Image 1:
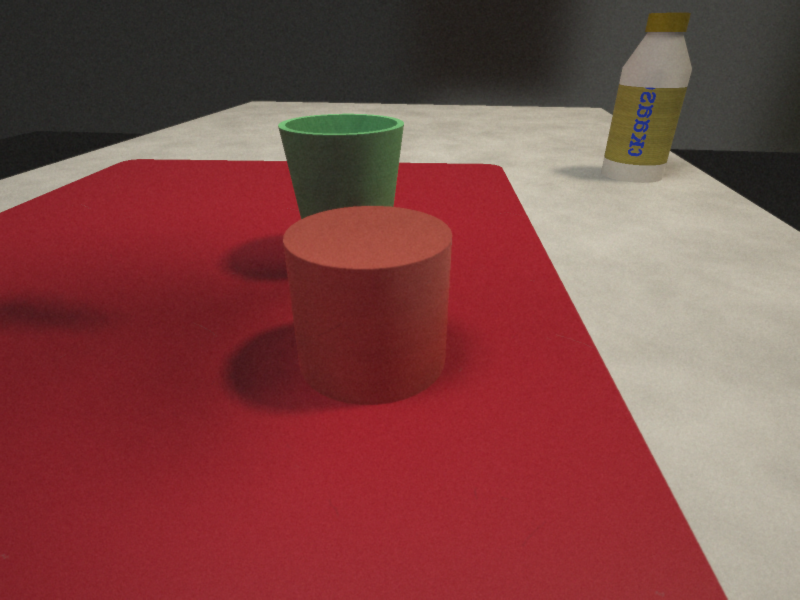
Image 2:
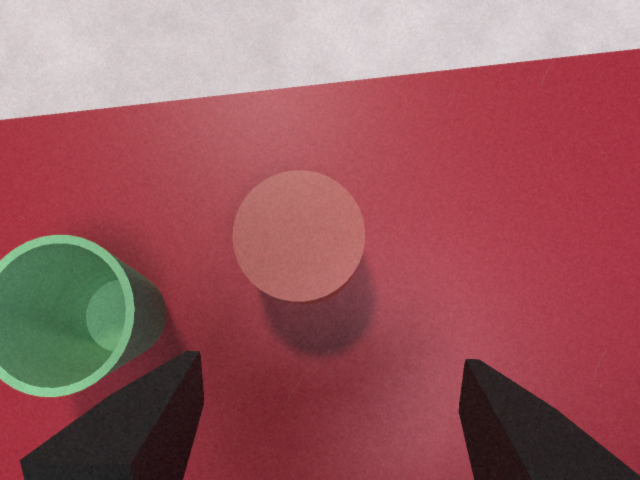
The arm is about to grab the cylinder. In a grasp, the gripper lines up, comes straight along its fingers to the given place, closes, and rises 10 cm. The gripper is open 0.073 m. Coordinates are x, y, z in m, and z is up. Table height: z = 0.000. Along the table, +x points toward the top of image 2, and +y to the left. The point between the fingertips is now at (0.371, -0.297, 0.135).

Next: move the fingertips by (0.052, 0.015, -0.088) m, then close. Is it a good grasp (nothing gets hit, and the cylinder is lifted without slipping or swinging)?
Yes

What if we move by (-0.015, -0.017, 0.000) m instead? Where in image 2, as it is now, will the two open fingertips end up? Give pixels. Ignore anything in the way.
(261, 433) and (526, 442)

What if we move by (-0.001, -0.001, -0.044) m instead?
(232, 365) and (434, 371)

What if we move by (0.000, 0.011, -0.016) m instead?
(179, 371) and (413, 378)

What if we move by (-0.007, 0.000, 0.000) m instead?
(201, 402) and (462, 411)

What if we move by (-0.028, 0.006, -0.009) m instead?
(186, 470) and (437, 479)

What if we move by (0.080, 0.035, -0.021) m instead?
(121, 130) and (334, 134)

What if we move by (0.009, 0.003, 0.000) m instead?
(192, 345) and (448, 353)
